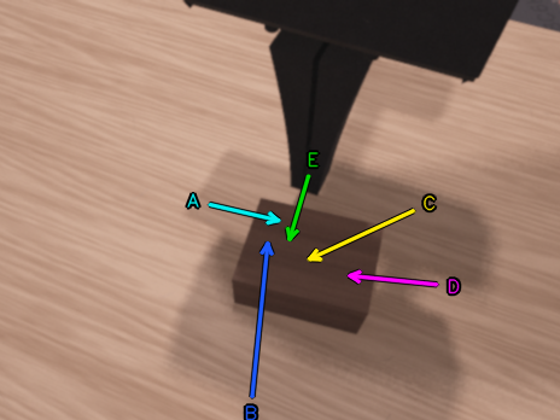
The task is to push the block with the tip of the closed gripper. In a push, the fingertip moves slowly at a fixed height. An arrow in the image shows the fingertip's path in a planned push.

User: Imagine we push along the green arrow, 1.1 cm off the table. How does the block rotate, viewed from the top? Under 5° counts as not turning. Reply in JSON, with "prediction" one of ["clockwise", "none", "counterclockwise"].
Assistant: {"prediction": "counterclockwise"}
